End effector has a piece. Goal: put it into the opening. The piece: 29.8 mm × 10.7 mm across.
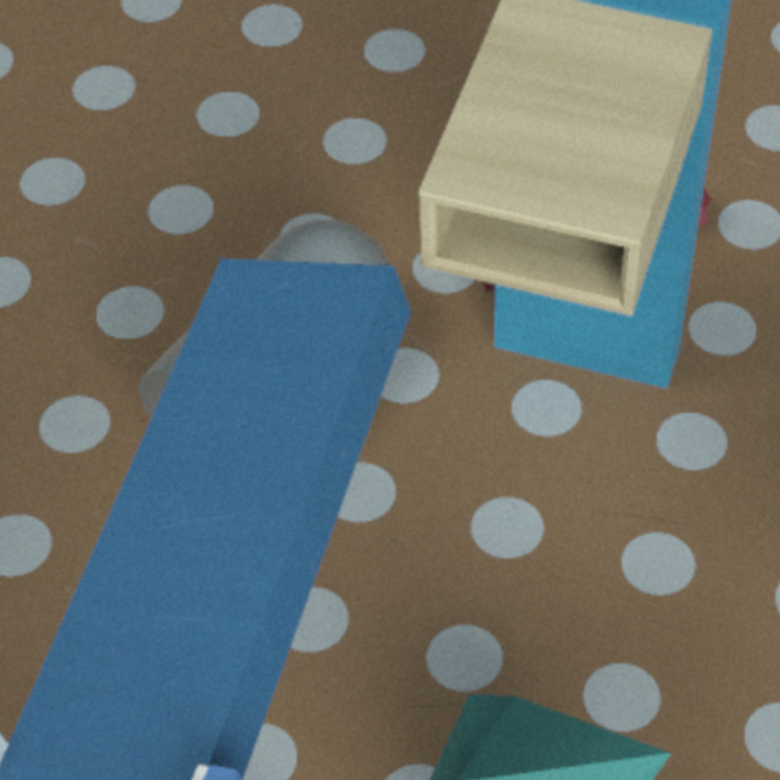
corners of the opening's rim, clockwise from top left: [433, 207], [622, 250], [617, 303], [434, 261]
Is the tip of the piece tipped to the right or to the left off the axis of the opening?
left
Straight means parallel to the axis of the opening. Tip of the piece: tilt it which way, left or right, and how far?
2° to the right
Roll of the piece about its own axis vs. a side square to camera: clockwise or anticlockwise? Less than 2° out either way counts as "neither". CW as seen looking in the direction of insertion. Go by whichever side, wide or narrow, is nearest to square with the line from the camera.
anticlockwise
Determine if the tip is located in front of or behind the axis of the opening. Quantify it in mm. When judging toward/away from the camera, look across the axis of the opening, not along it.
3.7 mm in front
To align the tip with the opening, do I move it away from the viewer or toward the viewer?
away
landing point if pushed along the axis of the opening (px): [367, 172]
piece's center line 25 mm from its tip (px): [268, 403]
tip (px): [317, 282]
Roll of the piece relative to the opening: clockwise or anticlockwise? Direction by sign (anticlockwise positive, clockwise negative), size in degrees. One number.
13
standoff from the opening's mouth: 25.0 mm
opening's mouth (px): [526, 256]
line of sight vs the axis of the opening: 50°
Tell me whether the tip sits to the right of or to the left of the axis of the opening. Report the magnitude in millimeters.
30.1 mm left
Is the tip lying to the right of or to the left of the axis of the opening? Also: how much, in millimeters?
30.1 mm left
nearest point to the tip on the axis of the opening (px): [484, 367]
